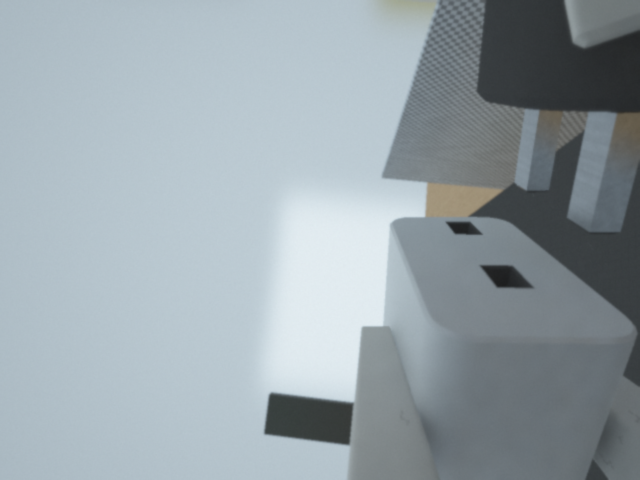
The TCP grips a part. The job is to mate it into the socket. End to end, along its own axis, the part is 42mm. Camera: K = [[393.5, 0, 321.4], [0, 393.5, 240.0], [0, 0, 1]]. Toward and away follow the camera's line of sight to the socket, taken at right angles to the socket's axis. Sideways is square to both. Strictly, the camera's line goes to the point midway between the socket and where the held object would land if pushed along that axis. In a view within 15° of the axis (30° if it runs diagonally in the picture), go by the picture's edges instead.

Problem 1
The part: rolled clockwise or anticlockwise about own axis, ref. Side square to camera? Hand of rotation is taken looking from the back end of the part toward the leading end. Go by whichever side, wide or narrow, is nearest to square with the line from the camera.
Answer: anticlockwise
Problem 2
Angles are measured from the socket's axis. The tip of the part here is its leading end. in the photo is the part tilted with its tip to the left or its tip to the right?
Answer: right
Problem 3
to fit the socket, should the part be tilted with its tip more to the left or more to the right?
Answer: left
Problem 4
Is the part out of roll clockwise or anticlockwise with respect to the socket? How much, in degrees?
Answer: clockwise, 3°
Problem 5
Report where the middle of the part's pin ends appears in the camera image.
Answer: (556, 205)
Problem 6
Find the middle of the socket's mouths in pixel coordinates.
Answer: (481, 248)
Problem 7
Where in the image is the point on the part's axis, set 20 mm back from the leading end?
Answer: (580, 79)
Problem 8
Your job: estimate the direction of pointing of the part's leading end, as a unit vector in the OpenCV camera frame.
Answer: [0.04, 0.93, 0.38]
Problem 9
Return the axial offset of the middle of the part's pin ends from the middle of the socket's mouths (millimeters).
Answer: 9.1 mm
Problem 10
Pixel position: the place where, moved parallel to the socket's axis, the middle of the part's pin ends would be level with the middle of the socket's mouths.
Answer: (545, 253)
